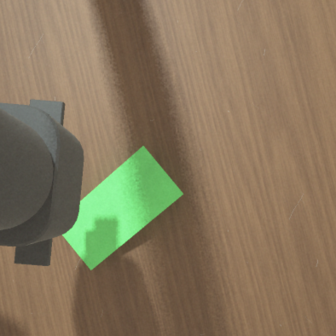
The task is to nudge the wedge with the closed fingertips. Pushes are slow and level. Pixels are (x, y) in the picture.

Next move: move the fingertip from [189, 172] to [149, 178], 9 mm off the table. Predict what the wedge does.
It slides, and turns counterclockwise by about 5° (seen from above).
